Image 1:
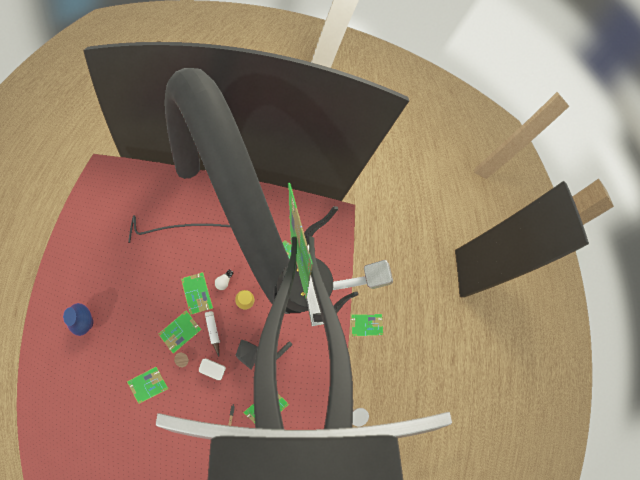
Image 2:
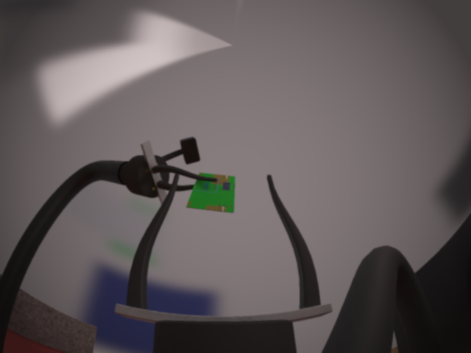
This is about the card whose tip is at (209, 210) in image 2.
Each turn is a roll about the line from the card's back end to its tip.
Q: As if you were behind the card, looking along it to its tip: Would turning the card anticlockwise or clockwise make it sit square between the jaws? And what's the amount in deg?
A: clockwise, 15°
